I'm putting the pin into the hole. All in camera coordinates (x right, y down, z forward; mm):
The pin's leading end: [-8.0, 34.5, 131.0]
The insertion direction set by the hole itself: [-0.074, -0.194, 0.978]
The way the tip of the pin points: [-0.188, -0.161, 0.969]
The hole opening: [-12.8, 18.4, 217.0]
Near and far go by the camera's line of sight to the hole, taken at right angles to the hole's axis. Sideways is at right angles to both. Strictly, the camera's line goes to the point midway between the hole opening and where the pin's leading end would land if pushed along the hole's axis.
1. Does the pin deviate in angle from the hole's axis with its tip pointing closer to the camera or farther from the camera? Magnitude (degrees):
Farther, 2°
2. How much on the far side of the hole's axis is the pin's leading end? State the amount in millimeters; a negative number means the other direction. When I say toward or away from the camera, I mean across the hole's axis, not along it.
-1.0
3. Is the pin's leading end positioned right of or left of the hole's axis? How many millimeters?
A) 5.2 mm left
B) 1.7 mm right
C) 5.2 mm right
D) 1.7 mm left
D
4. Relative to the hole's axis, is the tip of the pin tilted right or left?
Left
